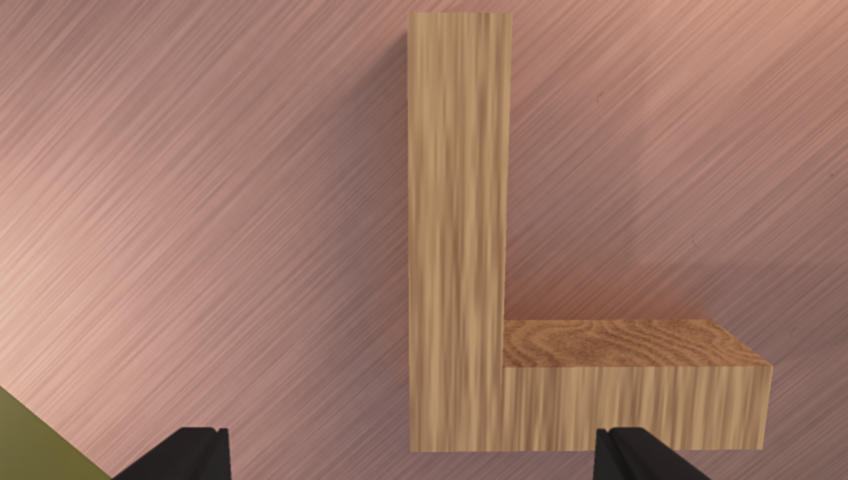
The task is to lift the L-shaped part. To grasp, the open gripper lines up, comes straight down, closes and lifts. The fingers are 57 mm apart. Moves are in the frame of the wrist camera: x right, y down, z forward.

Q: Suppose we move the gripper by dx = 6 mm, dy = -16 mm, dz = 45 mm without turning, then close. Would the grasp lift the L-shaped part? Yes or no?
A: No
